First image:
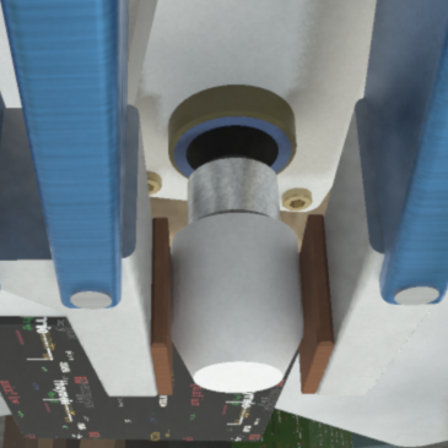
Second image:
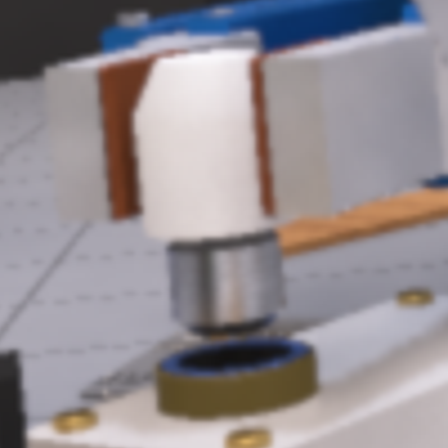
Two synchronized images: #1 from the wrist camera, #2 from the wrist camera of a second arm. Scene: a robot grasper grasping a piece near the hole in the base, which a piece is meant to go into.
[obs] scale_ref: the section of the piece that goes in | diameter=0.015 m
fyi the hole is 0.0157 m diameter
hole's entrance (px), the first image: (232, 154)
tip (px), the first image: (231, 173)
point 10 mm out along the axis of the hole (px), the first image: (233, 204)
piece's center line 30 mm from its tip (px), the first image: (236, 338)
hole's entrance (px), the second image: (235, 356)
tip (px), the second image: (231, 328)
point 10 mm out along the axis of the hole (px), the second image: (228, 282)
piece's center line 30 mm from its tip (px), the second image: (210, 105)
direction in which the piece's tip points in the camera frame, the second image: [0.08, 1.00, 0.05]
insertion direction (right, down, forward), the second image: [0.08, 1.00, 0.05]
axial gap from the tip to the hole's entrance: 3.9 mm
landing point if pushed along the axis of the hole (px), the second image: (233, 356)
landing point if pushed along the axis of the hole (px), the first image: (231, 154)
